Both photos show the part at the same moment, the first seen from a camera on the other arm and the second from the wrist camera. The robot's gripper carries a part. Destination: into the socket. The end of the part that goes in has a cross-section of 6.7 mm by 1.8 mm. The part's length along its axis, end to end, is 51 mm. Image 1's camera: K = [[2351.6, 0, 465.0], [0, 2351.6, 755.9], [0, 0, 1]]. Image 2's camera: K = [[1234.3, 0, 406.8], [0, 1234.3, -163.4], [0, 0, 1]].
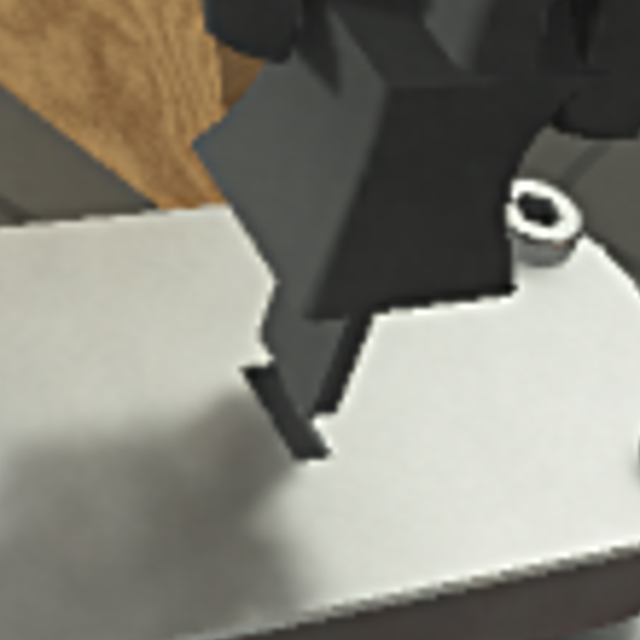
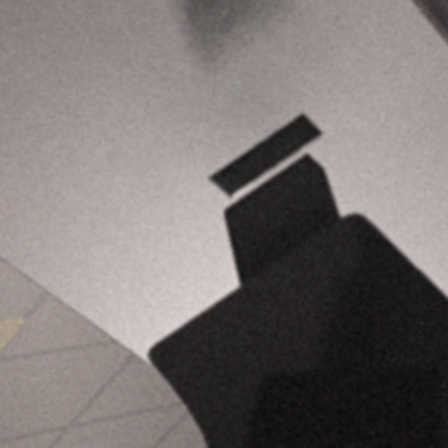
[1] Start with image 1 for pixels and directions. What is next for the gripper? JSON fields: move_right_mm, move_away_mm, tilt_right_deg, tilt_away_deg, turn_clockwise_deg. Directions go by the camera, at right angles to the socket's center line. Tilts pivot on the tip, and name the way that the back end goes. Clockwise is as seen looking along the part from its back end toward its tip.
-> {"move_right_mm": 0.3, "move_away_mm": -0.1, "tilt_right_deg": 0, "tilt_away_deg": 0, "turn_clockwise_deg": 0}
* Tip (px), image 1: (295, 376)
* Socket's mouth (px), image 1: (287, 411)
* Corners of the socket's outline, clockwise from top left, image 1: (240, 367), (278, 362), (335, 454), (297, 461)
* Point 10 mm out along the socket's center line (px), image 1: (337, 279)
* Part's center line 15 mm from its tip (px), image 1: (373, 166)
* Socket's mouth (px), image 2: (267, 156)
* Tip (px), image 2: (273, 187)
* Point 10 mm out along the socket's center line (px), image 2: (300, 275)
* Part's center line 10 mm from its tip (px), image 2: (308, 313)
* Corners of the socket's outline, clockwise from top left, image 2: (209, 178), (303, 114), (323, 134), (231, 197)
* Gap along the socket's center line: 2.5 mm
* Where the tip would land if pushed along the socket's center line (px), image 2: (265, 159)
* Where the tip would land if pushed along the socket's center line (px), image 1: (283, 408)
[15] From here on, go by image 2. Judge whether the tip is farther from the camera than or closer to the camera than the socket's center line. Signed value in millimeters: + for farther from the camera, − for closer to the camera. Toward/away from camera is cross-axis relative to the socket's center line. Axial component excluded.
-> 0.2
